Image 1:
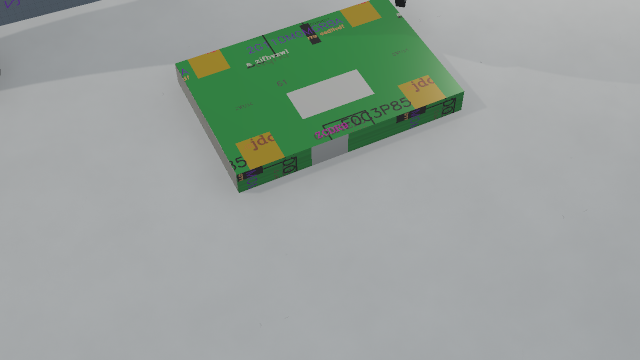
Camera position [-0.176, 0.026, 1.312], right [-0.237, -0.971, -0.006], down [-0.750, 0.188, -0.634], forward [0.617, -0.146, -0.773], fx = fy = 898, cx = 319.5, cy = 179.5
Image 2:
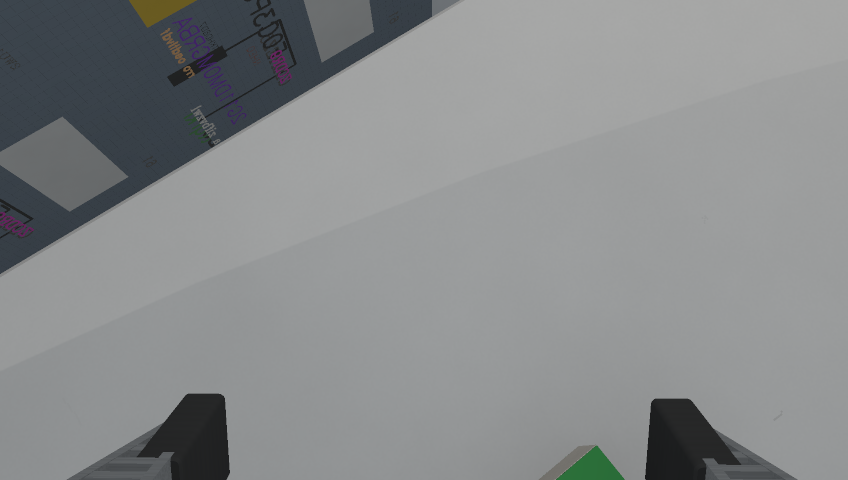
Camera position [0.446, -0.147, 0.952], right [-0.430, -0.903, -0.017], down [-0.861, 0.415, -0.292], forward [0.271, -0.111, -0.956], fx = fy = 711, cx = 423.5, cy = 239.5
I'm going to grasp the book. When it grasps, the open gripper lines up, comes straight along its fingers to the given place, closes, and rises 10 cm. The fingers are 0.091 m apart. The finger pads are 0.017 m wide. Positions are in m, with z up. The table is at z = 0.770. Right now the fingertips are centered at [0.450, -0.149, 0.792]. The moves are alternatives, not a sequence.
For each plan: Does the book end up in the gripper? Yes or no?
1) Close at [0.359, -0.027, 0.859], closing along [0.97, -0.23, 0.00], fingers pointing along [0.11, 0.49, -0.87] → No
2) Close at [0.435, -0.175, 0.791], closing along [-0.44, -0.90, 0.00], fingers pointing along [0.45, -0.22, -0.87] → No
